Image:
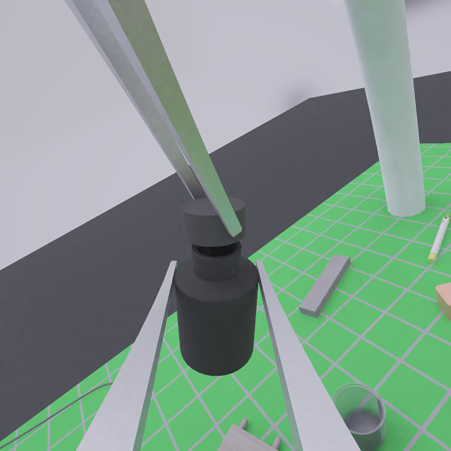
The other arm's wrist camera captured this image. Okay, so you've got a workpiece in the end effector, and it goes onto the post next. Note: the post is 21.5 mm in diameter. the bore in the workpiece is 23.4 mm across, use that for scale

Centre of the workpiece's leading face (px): (215, 234)
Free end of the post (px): (216, 245)
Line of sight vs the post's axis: 59 deg
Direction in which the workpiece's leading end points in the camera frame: [0.05, 0.93, 0.36]
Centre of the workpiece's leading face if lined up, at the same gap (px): (216, 236)

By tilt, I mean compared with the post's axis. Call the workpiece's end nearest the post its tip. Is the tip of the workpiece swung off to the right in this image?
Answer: Yes.

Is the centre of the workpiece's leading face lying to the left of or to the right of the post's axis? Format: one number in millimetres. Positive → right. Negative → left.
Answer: -0.4

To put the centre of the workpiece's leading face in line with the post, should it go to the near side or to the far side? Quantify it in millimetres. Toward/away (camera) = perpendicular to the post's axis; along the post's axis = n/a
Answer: 2.1 mm to the near side

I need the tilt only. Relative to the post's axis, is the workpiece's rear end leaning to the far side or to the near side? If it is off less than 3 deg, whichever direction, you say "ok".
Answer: Far side
